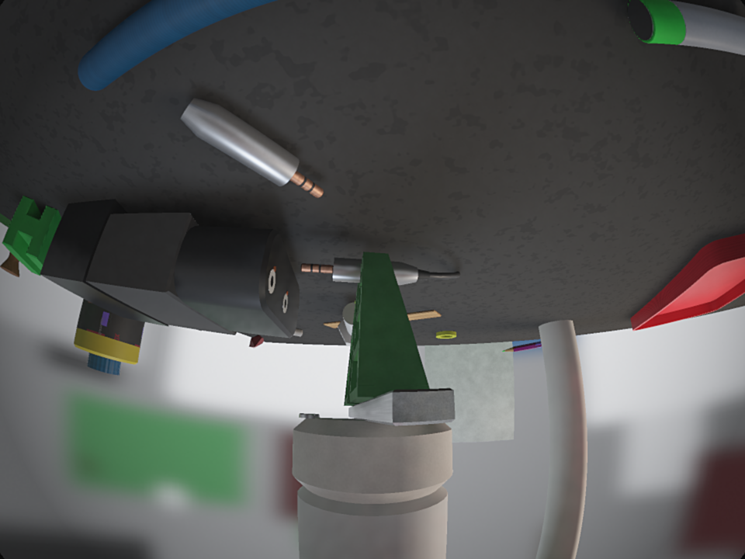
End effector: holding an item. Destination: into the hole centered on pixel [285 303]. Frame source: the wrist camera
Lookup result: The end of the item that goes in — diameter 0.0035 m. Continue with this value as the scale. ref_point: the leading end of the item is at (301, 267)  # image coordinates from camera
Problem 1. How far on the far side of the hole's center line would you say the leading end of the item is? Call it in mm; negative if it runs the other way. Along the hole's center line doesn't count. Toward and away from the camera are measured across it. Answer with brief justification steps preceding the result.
Tip at (301, 267), hole at (285, 303)
Gap along the axis ≈ 7.0 mm
Pushed straight in, it lands at (285, 265)
Its miss has a component of 3.0 px closer to the camera
Scale that way ≈ 0.49 px/mm
Offset = 3.0 / 0.49 = 6.1 mm
=> -6.1
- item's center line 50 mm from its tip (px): (415, 274)
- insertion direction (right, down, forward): [-0.99, -0.08, -0.08]
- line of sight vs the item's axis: 83°
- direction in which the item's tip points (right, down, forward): [-0.99, -0.06, -0.12]
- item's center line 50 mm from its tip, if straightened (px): (416, 276)
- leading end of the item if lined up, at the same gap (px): (300, 304)
